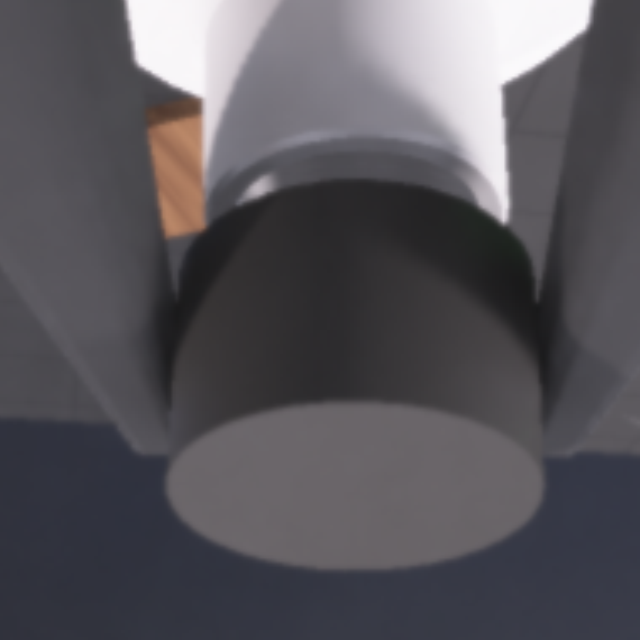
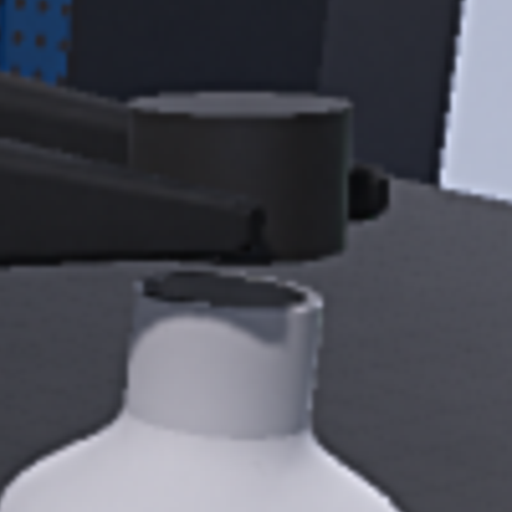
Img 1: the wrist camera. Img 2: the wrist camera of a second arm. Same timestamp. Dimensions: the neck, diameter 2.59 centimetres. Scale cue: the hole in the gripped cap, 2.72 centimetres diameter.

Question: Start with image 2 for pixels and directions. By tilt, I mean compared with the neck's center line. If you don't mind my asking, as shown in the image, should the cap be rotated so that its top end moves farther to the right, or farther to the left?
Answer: Its top end should move 4° farther to the right.

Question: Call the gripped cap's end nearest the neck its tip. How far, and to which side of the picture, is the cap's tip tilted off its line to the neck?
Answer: 4° to the right

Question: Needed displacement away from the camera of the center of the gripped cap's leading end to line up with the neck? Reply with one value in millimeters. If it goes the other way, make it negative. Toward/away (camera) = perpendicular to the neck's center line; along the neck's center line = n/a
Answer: 0.2

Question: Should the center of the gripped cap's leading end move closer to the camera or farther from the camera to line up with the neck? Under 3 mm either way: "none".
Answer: none
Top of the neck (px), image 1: [355, 225]
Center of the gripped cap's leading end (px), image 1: [355, 289]
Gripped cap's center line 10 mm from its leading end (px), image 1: [354, 393]
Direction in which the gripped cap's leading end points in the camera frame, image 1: [0.02, -0.94, 0.35]
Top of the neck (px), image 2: [229, 290]
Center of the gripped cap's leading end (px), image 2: [235, 246]
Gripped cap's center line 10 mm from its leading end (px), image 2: [237, 173]
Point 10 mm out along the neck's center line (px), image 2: [237, 217]
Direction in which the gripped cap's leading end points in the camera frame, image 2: [0.01, 0.95, 0.31]
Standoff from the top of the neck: 6.1 mm
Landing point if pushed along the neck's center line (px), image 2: [230, 290]
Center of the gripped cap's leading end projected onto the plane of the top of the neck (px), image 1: [353, 226]

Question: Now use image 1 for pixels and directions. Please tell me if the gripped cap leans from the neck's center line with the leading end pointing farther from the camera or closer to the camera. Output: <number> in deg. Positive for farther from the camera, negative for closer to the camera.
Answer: 4

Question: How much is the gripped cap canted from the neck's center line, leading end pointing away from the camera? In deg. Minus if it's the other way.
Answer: 4
